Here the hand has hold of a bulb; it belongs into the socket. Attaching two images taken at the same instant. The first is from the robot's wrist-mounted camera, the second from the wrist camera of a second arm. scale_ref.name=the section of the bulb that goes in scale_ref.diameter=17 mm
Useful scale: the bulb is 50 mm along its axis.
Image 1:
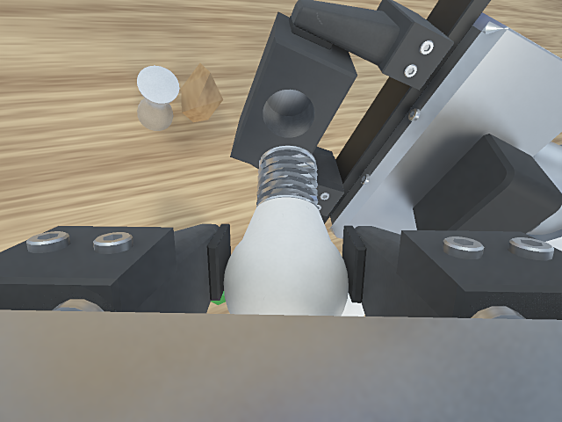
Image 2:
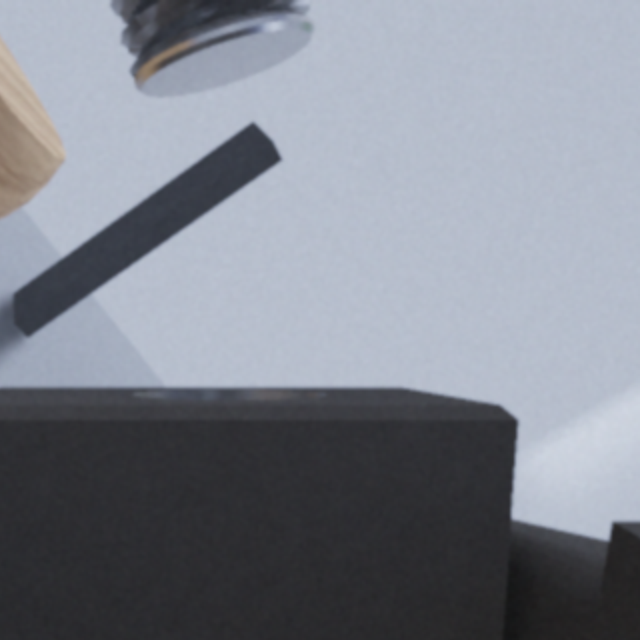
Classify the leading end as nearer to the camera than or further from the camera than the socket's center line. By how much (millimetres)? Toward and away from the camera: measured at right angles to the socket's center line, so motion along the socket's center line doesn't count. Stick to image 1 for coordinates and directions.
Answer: further, 1 mm
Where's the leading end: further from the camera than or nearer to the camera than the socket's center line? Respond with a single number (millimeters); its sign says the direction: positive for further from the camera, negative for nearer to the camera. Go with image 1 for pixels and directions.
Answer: +1
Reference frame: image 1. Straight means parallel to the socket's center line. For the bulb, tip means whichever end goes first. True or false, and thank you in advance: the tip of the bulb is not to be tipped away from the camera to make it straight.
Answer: False
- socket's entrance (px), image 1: x=288, y=114
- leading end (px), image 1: x=287, y=163
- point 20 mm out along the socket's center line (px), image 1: x=288, y=145
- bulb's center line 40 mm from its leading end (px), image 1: x=285, y=302
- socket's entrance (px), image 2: x=229, y=393
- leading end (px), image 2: x=225, y=66
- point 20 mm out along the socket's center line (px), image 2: x=230, y=171
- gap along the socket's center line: 29 mm
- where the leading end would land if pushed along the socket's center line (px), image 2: x=223, y=394
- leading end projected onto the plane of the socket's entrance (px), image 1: x=288, y=116
